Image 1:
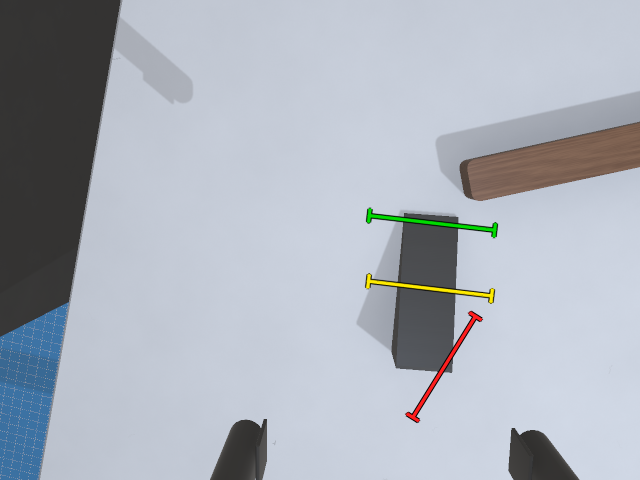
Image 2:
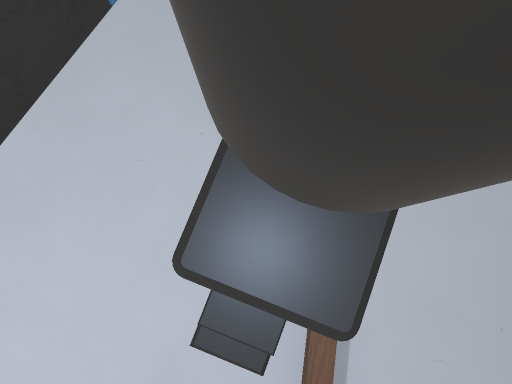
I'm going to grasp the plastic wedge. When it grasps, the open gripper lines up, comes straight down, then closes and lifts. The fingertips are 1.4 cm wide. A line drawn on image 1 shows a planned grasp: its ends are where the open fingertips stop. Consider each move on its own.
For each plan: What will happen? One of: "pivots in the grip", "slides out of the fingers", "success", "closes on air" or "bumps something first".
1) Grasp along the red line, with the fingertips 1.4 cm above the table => slides out of the fingers
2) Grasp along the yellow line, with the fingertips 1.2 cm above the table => success
